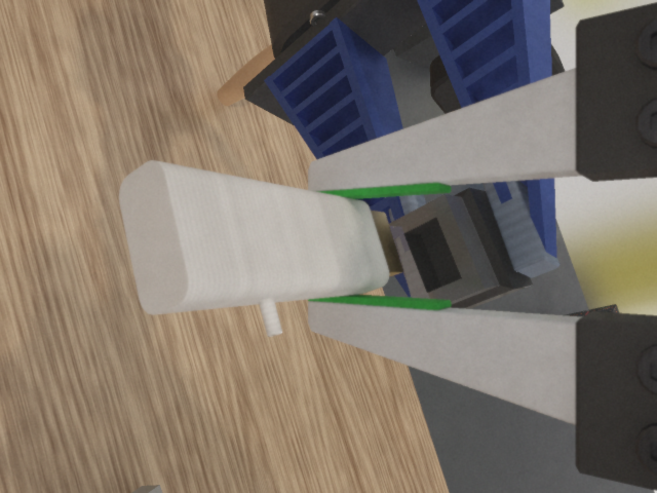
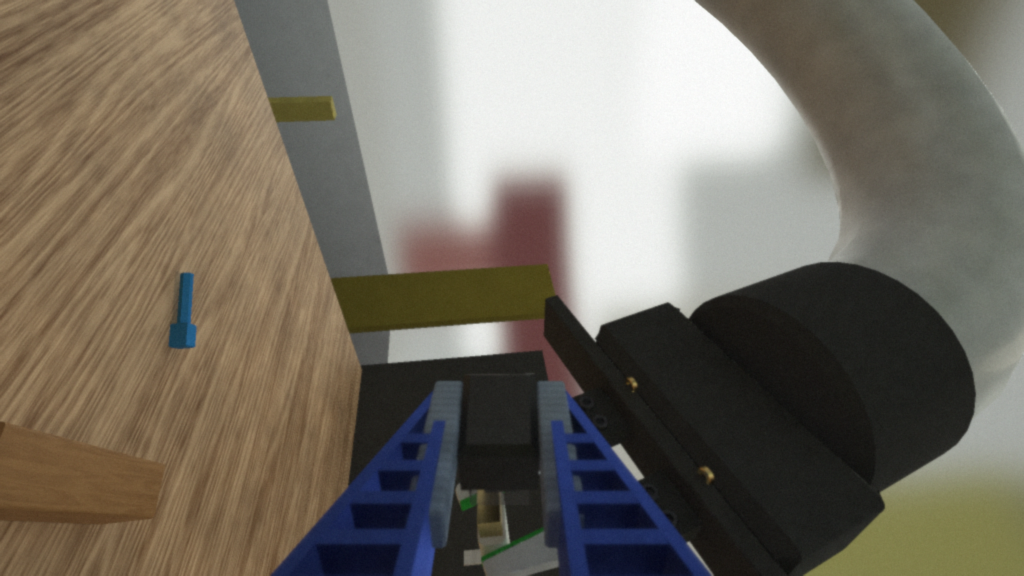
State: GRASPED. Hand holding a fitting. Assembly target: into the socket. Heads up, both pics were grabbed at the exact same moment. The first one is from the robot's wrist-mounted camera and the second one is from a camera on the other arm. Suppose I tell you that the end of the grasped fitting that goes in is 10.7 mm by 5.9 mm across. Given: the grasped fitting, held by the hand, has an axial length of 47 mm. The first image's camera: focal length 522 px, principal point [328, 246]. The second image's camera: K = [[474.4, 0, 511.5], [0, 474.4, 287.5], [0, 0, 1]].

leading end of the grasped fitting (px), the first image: [380, 247]
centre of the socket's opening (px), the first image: [431, 255]
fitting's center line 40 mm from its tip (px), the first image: [206, 239]
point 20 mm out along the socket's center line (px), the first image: [375, 257]
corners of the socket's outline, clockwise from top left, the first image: [403, 233], [436, 216], [461, 278], [427, 293]
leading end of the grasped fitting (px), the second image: [488, 503]
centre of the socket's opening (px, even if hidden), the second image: [500, 468]
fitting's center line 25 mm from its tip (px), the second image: [496, 545]
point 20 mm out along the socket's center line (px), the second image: [501, 507]
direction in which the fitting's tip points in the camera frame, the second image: [-0.06, -0.78, -0.63]
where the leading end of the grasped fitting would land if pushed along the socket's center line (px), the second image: [487, 479]
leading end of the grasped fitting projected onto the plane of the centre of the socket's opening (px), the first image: [412, 247]
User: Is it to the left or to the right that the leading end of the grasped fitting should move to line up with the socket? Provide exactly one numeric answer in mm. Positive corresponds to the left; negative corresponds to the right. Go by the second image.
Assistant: -3.3
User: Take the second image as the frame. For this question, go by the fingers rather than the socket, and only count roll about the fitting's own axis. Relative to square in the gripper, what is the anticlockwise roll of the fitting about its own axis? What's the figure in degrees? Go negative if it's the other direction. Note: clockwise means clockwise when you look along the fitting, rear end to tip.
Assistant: 20
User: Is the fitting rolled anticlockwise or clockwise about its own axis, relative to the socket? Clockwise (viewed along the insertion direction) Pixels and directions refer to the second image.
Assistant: clockwise
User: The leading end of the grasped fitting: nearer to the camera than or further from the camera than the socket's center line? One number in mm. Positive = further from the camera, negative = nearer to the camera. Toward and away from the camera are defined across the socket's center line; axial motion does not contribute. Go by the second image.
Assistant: -2.8
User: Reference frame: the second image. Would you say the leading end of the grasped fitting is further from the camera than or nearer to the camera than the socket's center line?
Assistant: nearer
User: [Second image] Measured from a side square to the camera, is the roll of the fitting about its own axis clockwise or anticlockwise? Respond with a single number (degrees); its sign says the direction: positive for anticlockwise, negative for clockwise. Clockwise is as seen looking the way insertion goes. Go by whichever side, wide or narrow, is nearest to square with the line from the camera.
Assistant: 8
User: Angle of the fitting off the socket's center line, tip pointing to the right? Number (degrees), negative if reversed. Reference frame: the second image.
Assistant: -3
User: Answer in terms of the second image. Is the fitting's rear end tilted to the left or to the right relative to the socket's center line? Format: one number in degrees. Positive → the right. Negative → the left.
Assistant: 3
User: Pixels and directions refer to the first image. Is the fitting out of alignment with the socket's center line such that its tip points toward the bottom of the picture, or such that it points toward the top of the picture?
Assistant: down
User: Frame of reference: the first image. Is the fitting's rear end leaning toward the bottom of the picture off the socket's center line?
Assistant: no
